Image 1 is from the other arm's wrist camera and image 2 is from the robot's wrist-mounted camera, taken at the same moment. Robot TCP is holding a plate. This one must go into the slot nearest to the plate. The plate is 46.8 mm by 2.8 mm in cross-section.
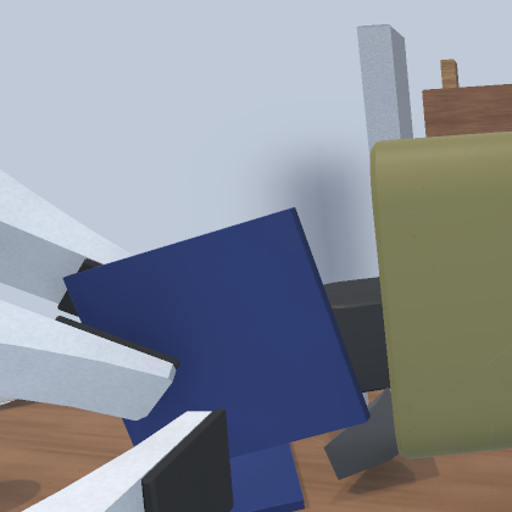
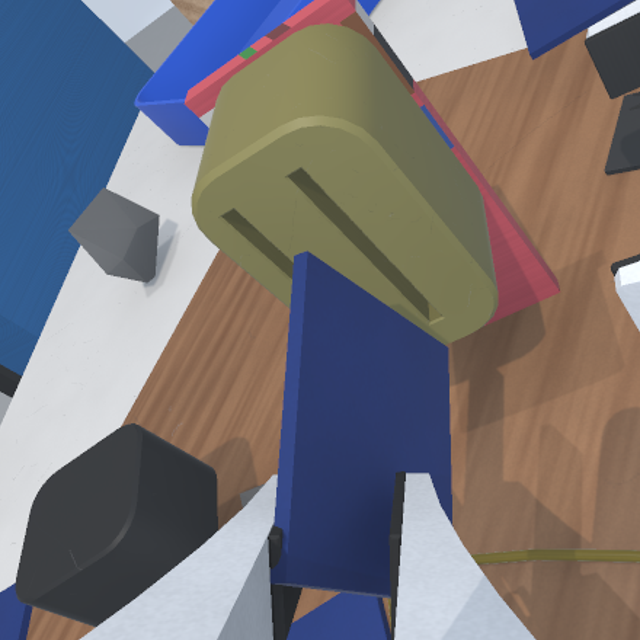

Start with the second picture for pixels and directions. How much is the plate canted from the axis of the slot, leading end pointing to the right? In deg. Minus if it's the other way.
+1

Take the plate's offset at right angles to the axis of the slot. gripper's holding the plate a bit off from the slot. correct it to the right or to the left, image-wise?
to the left

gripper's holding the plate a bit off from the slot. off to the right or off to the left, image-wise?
to the right

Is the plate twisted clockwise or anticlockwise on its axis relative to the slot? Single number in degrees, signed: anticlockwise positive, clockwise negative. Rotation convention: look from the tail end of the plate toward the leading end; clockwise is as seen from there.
-1

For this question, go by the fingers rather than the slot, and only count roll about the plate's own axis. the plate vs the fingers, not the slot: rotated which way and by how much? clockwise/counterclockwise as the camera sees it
counterclockwise, 31°

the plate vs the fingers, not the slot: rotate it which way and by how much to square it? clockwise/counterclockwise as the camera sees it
clockwise, 31°

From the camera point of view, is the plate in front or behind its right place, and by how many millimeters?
Behind, 3 mm

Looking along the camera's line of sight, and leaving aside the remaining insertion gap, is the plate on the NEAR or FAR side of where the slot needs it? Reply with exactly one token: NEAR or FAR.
FAR

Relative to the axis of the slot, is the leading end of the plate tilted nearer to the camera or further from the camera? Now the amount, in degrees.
nearer, 17 degrees
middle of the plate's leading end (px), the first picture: (332, 316)
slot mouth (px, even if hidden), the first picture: (387, 297)
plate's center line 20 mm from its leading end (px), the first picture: (243, 341)
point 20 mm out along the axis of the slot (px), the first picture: (288, 306)
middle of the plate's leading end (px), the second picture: (381, 306)
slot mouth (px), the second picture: (372, 255)
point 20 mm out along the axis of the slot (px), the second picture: (372, 331)
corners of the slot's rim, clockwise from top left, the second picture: (287, 177), (301, 169), (442, 317), (429, 323)
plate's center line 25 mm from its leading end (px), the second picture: (378, 435)
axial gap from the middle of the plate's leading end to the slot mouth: 12 mm
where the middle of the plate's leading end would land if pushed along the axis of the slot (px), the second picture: (380, 264)
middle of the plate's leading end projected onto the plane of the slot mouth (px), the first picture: (389, 311)

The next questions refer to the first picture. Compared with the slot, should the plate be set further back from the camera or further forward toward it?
Further forward

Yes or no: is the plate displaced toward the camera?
No
